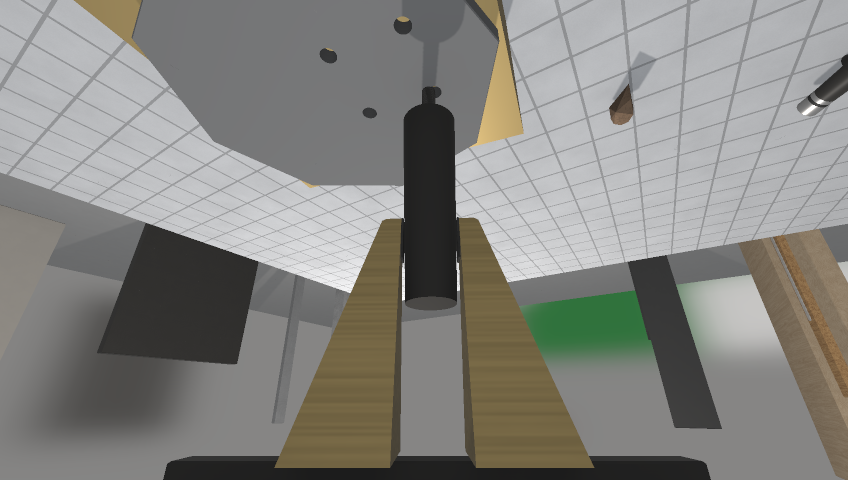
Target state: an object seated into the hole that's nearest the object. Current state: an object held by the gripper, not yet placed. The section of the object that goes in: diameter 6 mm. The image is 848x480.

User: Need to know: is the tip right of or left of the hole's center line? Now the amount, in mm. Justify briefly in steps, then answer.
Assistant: Tip at (428, 91), hole at (433, 92)
Gap along the axis ≈ 0.6 mm
Pushed straight in, it lands at (428, 90)
Its miss has a component of 5.4 px left
Scale that way ≈ 2.3 px/mm
Offset = 5.4 / 2.3 = 2.3 mm
=> left, 2.3 mm
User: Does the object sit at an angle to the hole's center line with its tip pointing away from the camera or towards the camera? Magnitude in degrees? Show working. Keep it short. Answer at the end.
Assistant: Tip at (428, 91)
50 mm back along its center line: (429, 188)
If it were straight, that would be at (429, 189)
The difference has a component of 0.9 px towards the camera
At about 1.49 px/mm, that's 0.9 / 1.49 = 0.6 mm
Its back end leans asin(0.6 / 50) = 1° that way, so its tip points away from the camera
=> away, 1°
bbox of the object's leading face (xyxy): [421, 86, 435, 97]
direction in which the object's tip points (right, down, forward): [0.00, -0.90, 0.43]
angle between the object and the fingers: 1°
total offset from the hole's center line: 2.6 mm
